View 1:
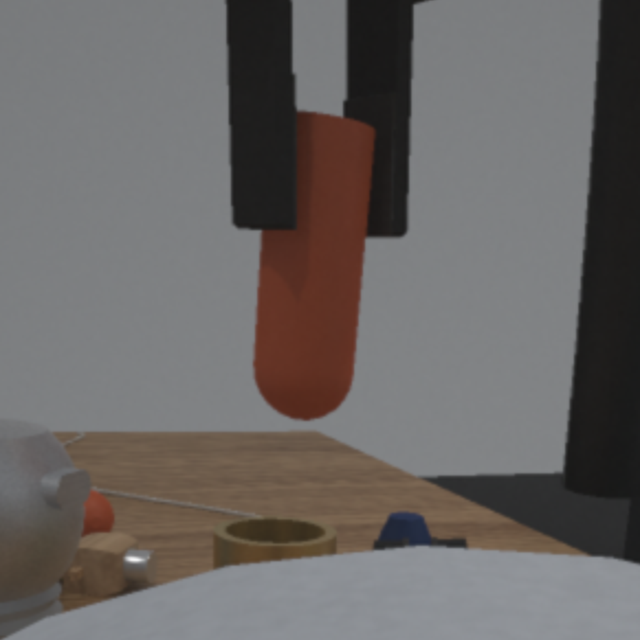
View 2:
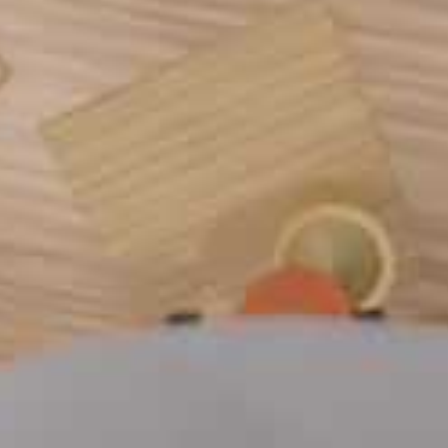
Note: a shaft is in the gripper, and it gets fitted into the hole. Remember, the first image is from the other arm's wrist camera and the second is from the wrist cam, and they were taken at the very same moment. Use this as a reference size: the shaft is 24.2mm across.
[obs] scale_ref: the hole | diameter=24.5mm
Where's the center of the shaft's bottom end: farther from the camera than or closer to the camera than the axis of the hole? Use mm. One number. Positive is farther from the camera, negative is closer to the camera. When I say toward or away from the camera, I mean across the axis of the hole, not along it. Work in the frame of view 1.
7.4
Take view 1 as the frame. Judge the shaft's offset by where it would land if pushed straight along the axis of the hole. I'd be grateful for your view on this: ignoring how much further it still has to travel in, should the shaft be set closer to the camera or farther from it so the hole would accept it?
closer
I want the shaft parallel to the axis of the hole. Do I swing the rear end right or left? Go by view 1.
Left
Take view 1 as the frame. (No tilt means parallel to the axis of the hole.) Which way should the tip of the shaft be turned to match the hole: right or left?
Right
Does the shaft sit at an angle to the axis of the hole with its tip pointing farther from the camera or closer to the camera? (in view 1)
Closer
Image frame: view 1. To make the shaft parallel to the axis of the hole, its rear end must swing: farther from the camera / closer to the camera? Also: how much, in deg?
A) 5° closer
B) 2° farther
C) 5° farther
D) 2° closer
D
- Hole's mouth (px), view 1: (275, 530)
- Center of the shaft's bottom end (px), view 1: (300, 419)
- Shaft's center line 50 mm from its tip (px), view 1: (316, 202)
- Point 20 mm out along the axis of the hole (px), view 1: (276, 449)
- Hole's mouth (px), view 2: (332, 266)
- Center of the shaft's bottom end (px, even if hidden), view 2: (298, 308)
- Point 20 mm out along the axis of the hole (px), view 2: (336, 285)
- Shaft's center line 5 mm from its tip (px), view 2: (297, 314)
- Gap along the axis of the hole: 26.6 mm
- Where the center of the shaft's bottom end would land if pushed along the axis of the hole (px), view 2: (298, 280)
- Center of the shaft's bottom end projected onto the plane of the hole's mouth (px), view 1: (298, 523)
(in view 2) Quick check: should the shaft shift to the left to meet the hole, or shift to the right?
It should shift to the right.
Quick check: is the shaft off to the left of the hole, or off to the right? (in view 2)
It's off to the left.
